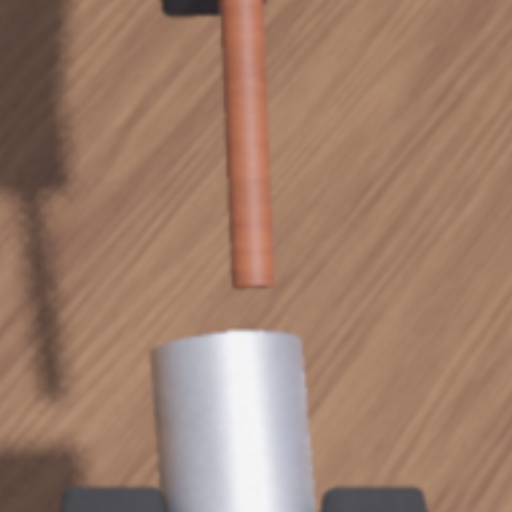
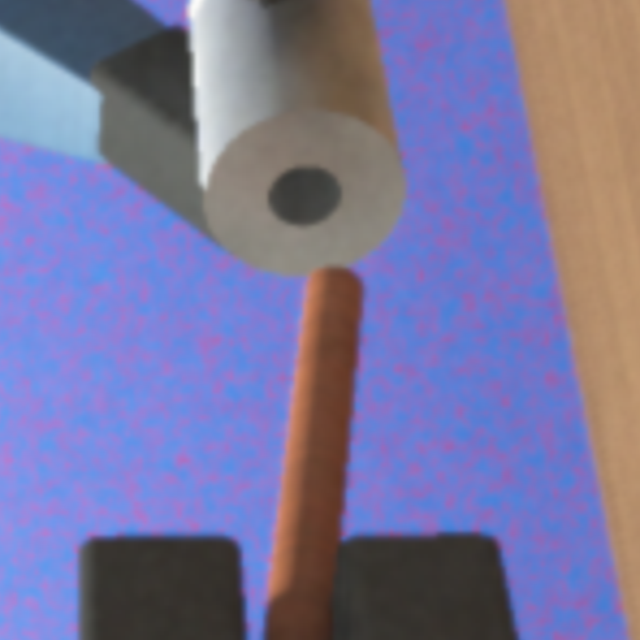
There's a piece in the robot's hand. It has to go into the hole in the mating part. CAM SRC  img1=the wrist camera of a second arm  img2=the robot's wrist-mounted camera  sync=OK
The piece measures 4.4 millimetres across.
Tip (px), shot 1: (253, 287)
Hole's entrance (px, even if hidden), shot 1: (224, 346)
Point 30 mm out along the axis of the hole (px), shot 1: (201, 56)
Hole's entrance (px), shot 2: (304, 196)
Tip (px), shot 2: (335, 287)
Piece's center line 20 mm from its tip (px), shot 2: (315, 475)
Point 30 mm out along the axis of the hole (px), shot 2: (340, 472)
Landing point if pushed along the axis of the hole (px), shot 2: (328, 236)
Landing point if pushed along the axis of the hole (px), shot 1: (258, 347)
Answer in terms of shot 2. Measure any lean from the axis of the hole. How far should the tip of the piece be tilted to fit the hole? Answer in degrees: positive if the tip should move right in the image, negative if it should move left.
-9°
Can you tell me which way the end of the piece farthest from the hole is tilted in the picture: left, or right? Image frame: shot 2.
Left
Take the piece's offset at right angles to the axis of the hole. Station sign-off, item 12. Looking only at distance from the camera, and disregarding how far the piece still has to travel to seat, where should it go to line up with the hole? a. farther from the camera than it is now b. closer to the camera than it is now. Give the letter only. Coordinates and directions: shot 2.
b
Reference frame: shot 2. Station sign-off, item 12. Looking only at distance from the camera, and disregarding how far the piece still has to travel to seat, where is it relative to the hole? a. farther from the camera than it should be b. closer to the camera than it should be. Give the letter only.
a
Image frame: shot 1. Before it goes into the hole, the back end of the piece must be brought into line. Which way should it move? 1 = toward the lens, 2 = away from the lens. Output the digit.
2
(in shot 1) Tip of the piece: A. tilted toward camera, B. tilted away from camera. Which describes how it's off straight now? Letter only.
B
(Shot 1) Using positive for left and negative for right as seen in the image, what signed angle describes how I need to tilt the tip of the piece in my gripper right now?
-2°
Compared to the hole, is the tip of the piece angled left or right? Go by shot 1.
Left.
